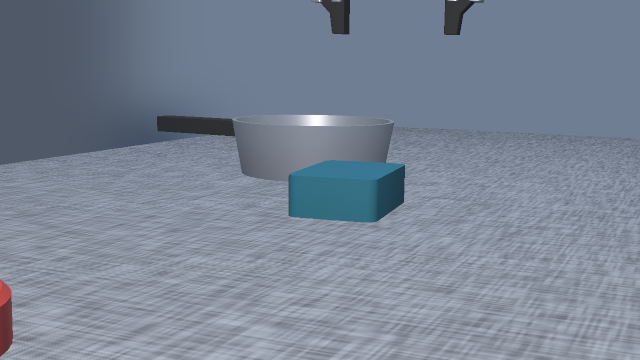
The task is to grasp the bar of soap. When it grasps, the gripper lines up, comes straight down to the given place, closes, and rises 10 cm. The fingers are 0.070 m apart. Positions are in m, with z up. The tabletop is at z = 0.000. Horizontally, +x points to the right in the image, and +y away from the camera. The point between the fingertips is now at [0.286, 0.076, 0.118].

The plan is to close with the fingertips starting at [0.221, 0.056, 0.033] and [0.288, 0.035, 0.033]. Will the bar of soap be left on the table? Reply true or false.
true
